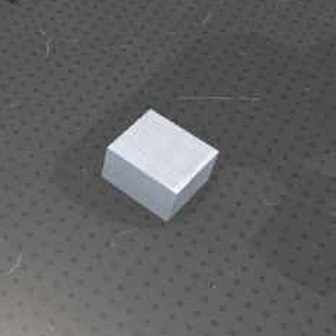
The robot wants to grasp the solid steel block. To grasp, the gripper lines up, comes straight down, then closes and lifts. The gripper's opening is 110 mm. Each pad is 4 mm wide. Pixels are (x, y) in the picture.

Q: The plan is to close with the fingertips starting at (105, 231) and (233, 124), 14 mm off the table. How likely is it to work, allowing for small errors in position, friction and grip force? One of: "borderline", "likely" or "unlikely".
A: likely
